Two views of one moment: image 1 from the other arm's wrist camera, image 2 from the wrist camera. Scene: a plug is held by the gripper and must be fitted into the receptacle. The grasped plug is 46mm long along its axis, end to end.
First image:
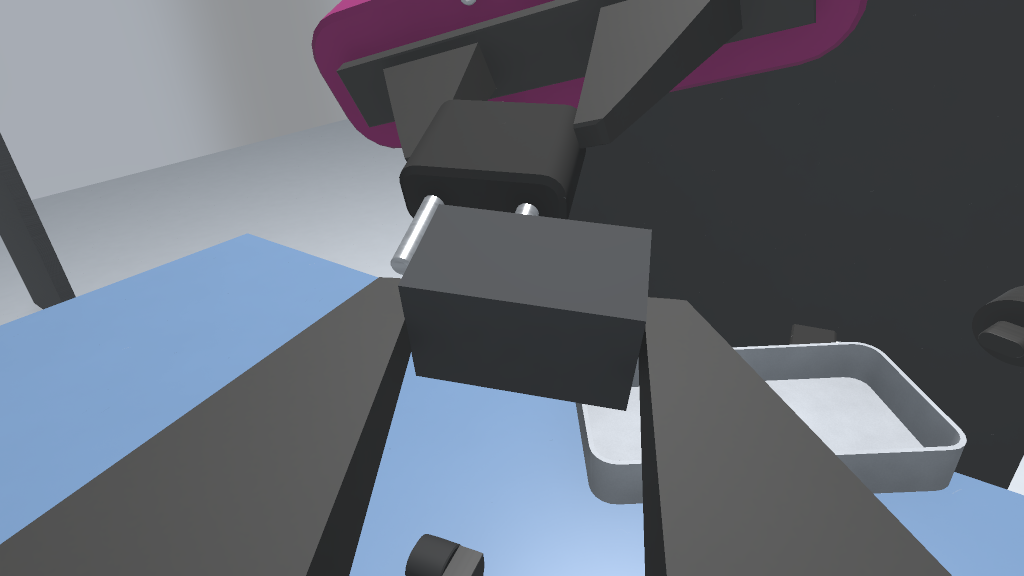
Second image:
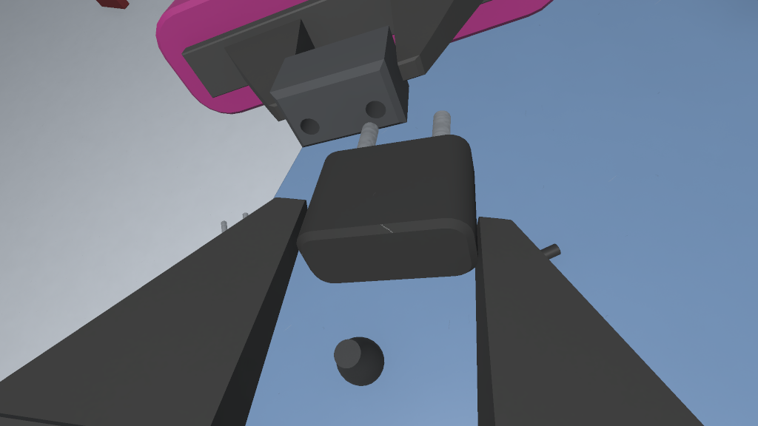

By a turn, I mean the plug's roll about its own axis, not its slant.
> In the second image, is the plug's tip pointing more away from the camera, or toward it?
away
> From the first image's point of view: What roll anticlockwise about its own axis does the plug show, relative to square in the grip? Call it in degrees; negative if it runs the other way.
-16
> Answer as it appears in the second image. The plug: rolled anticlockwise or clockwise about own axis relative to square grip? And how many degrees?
anticlockwise, 16°
